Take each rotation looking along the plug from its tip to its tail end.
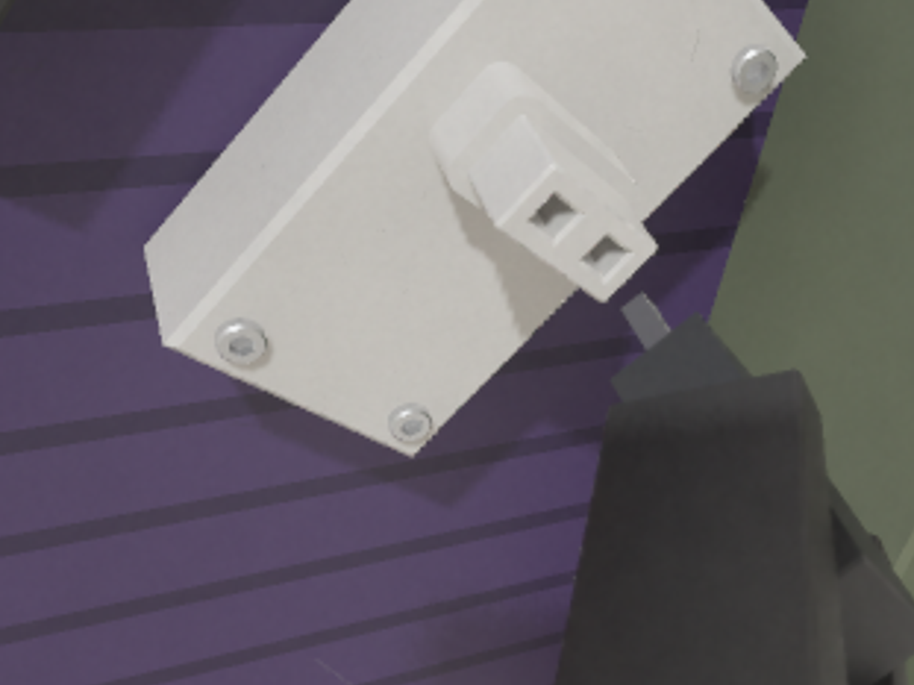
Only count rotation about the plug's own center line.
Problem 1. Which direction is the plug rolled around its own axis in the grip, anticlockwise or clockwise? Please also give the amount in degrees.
clockwise, 8°

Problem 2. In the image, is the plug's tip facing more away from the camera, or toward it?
away
